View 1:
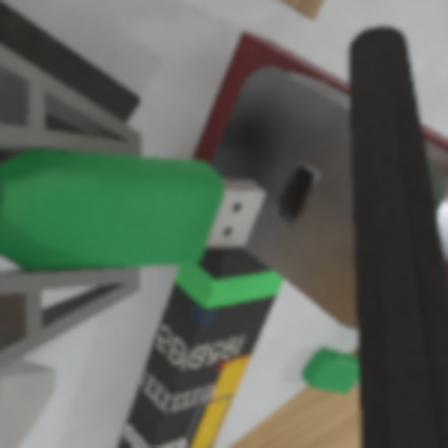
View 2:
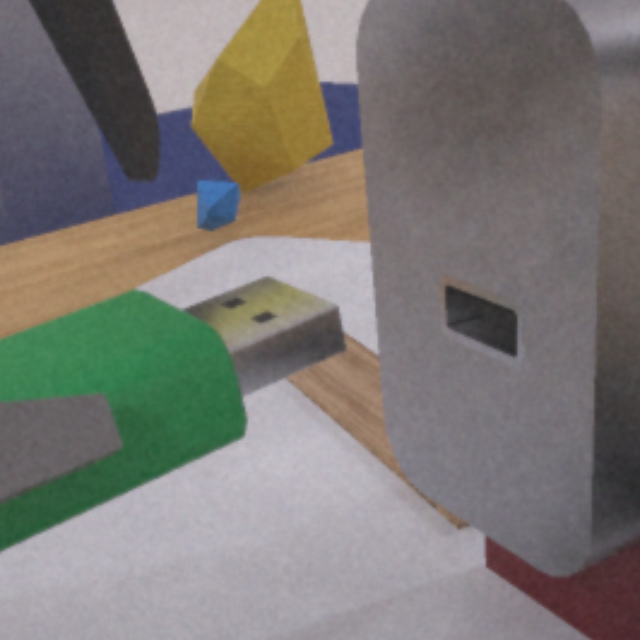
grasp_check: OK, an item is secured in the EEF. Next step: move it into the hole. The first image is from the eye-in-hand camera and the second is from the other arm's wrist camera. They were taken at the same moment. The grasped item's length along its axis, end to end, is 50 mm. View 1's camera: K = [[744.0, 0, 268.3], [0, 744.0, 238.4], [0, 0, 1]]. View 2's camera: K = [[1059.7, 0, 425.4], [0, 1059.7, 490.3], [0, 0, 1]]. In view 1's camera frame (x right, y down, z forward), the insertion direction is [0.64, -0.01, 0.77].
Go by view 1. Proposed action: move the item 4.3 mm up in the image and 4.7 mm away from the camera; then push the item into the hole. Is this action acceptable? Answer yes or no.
No. Tilt the item's back end 8° towards the camera, pivoting on its tip. Then make that move, and push it straight in.
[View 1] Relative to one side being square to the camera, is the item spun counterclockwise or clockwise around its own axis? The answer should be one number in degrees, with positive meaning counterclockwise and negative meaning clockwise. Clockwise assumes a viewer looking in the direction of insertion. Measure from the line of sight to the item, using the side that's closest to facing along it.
-30
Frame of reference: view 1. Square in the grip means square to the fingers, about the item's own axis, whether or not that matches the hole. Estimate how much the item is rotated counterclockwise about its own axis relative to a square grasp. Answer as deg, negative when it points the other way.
-30
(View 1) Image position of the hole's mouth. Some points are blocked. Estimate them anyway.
(295, 194)
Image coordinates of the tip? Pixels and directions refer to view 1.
(248, 214)
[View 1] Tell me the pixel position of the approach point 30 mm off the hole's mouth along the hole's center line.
(197, 188)
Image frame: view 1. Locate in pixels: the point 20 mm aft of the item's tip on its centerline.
(161, 212)
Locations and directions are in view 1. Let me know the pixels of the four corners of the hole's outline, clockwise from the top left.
(299, 163), (315, 174), (292, 225), (276, 214)
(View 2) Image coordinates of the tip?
(307, 311)
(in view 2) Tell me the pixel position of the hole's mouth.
(480, 319)
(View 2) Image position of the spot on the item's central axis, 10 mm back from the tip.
(211, 351)
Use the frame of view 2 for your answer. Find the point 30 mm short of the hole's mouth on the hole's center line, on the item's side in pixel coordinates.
(215, 394)
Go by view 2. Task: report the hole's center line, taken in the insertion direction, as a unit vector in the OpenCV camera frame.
[0.83, -0.30, 0.47]
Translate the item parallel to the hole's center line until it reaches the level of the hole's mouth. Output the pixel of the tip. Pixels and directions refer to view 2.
(488, 265)
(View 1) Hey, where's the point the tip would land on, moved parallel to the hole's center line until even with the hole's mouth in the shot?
(312, 215)
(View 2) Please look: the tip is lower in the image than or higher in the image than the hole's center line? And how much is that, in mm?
5.1 mm higher
